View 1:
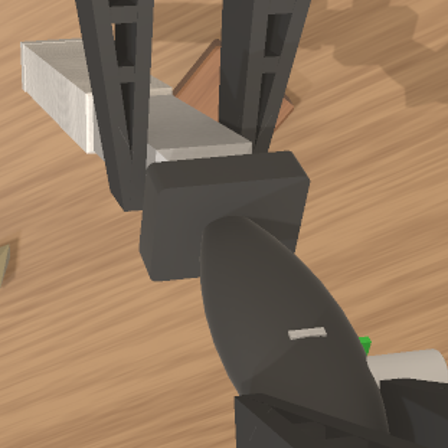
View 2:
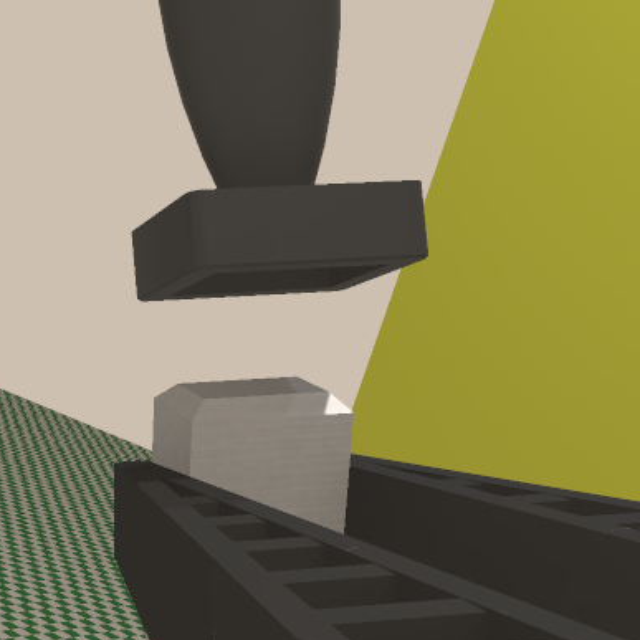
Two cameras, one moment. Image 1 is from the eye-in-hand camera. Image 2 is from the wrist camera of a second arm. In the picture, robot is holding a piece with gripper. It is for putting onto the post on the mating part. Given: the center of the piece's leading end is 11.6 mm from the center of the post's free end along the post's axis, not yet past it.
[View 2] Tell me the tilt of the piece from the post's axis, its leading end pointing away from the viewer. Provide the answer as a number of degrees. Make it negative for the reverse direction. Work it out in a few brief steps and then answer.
If it were straight, the piece would be seen about 81° from end-on
It's seen about 99° from end-on
Its back end leans 99 - 81 = 18° away from the viewer, so its leading end points toward the viewer
Answer: -18
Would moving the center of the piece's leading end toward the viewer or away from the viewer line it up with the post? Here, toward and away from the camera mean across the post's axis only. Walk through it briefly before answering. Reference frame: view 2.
View 2: leading end at (275, 280), post at (251, 387)
View 1: leading end at (214, 203), post at (206, 180)
Let g be the gap along the axis, d the offset away from view 2's camera, and s the offset to the right in view 2
s ≈ 1.8 mm
In view 2 it looks 11.7 mm out along the axis: 0.97 g + 0.23 d = 11.7
In view 1 it looks 2.3 mm across the axis (down is positive): 0.97 d + 0.25 s = 2.3
Solving: g = 11.6 mm, d = 1.9 mm
Answer: Toward
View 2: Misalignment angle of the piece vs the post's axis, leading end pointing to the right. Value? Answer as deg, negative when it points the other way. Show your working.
Leading end at (275, 280)
20 mm back along its center line: (258, 101)
If it were straight, that would be at (287, 90)
The difference has a component of 28.1 px to the left
At about 9.81 px/mm, that's 28.1 / 9.81 = 2.9 mm
Its back end leans asin(2.9 / 20) = 8° that way, so its leading end points to the right
Answer: 8
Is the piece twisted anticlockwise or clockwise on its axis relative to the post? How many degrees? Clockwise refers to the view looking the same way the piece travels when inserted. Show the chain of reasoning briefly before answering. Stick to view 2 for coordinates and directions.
Across its leading end, its midline runs from (163, 286) to (385, 275)
Matched to the post, that would run from (162, 287) to (385, 274)
So it's rolled about 1° anticlockwise
Answer: Anticlockwise, 1°
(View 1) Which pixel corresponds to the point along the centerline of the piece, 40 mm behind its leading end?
(294, 359)
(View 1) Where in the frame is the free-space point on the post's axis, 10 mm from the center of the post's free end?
(224, 193)
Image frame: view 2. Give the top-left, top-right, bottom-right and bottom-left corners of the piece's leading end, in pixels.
(133, 302), (196, 268), (434, 256), (342, 291)
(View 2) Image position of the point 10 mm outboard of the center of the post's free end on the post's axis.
(257, 297)
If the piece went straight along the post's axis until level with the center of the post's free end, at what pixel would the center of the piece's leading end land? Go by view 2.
(268, 384)
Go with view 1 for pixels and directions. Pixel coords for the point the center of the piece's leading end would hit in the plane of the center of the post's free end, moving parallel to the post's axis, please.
(193, 186)
